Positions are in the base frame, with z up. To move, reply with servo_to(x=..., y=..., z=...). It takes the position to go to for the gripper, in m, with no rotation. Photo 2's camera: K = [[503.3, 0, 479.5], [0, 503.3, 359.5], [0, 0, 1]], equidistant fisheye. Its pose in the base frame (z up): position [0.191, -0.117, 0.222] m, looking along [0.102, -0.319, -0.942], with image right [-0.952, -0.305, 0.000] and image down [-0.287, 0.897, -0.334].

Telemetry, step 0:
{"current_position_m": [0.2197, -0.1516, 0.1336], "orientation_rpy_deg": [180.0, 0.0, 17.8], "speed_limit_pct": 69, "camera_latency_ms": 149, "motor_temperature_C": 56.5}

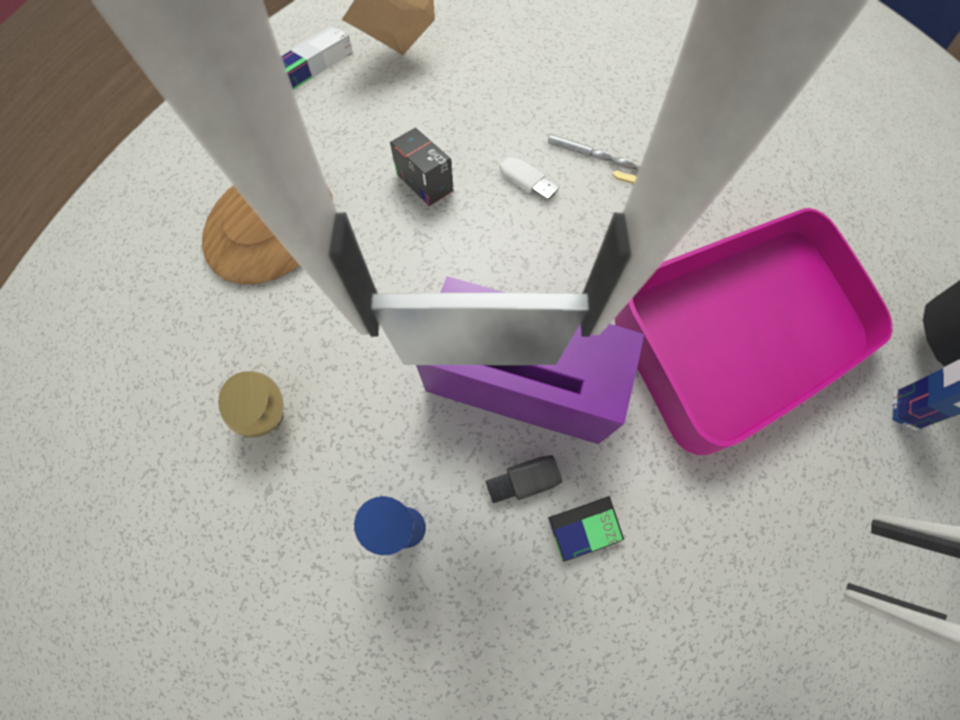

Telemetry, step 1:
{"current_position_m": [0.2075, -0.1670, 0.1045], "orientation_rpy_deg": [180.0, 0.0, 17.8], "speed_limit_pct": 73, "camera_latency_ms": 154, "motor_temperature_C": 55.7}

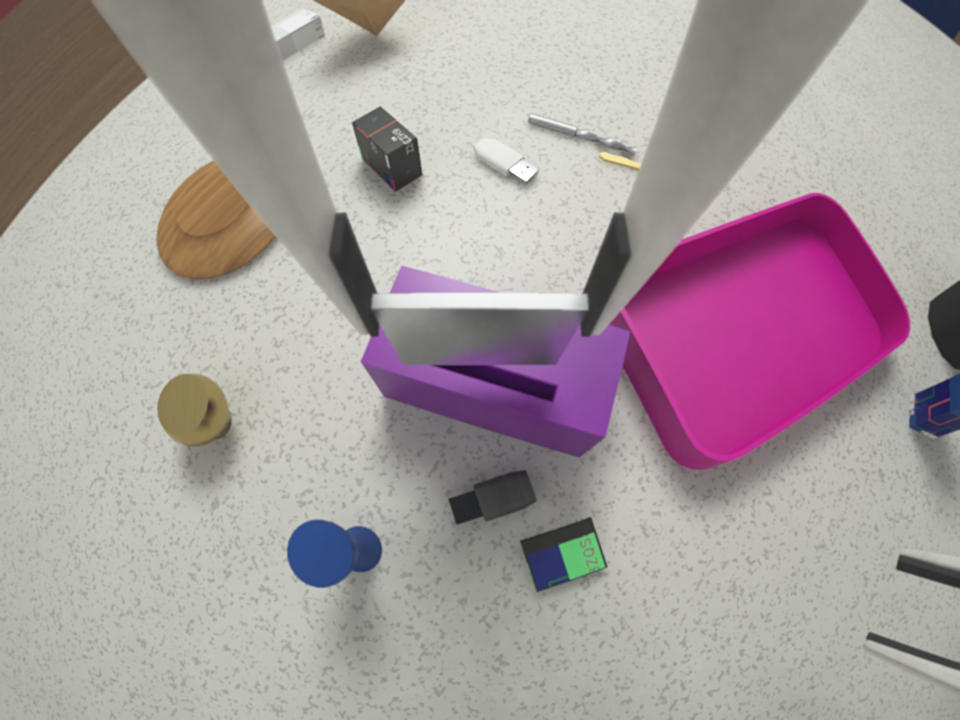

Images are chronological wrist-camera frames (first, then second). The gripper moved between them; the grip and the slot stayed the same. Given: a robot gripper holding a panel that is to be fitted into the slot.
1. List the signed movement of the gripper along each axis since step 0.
[-0.0122, -0.0154, -0.0291]

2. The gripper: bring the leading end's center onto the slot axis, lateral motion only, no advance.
servo_to(x=0.2059, y=-0.1677, z=0.1045)

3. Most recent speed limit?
73%
